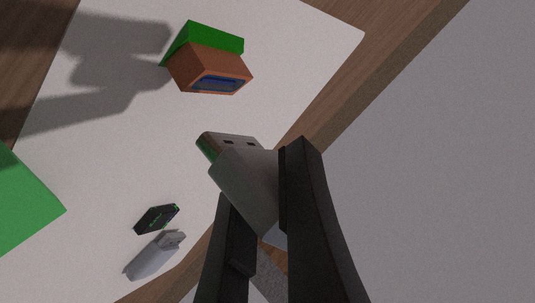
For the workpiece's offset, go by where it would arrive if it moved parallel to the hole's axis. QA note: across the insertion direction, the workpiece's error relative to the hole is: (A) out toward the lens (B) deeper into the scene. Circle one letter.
A
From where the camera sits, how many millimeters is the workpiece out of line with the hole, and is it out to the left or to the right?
7.7 mm, to the left
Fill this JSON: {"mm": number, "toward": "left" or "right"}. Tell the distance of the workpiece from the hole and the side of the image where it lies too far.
{"mm": 7.7, "toward": "left"}
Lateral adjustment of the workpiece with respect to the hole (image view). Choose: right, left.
Right
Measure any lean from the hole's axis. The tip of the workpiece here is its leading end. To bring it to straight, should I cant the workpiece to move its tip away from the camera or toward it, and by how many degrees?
Tip toward the camera, 15°
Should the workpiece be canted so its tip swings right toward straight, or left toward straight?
Right
